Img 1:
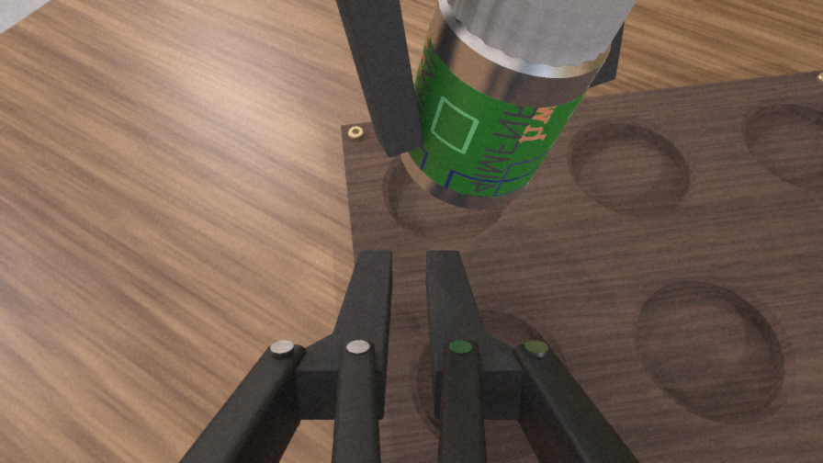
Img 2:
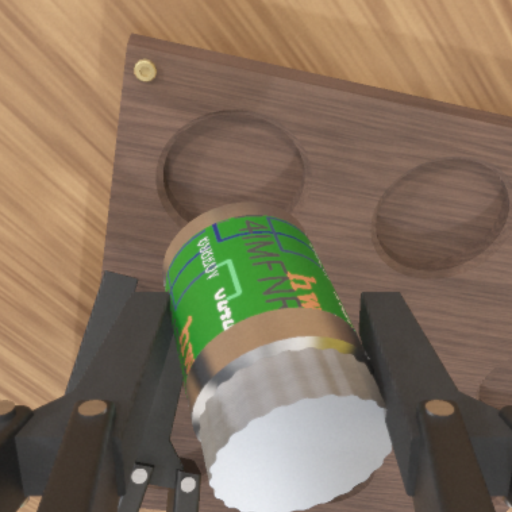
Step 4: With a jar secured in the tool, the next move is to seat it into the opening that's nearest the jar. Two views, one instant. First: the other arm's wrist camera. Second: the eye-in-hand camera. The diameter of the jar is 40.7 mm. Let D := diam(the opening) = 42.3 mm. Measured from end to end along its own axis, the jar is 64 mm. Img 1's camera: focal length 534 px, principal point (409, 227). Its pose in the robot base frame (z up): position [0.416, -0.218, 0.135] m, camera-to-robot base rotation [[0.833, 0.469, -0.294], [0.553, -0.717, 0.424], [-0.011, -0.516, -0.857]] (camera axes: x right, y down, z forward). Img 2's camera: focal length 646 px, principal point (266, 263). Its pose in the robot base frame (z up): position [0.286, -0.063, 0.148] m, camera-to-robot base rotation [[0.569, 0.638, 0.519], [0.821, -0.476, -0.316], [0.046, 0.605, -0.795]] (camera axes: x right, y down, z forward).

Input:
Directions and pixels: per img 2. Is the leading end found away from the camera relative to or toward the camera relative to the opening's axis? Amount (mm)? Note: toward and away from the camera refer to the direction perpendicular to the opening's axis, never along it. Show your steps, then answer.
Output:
Img 2: leading end at (236, 260), opening at (234, 183)
Img 1: leading end at (464, 157), opening at (447, 186)
Let g be the gap along the axis, d the offset away from img 2's camera, and s the offset to the right in img 2
s ≈ 0.2 mm
In img 2 it looks 20.9 mm out along the axis: 0.5 g + 0.86 d = 20.9
In img 1 it looks 9.0 mm out along the axis: 0.58 g - 0.73 d + 0.37 s = 9.0
Solving: g = 26.5 mm, d = 8.9 mm
So: away, 8.9 mm

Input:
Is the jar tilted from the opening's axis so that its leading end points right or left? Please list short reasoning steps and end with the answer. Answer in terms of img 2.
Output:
Leading end at (236, 260)
50 mm back along its center line: (285, 404)
If it were straight, that would be at (238, 403)
The difference has a component of 47.8 px right
At about 4.69 px/mm, that's 47.8 / 4.69 = 10.2 mm
Its back end leans asin(10.2 / 50) = 12° that way, so its leading end points left
So: left

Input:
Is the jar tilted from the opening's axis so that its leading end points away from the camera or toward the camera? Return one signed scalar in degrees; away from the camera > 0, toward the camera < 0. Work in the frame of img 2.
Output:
-2
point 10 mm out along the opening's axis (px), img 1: (449, 169)
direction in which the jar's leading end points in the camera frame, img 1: [-0.19, 0.54, 0.82]
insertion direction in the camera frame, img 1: [0.01, 0.52, 0.86]
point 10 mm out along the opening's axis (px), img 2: (234, 200)
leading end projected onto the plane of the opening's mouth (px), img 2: (235, 208)
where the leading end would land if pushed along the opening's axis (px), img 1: (458, 205)
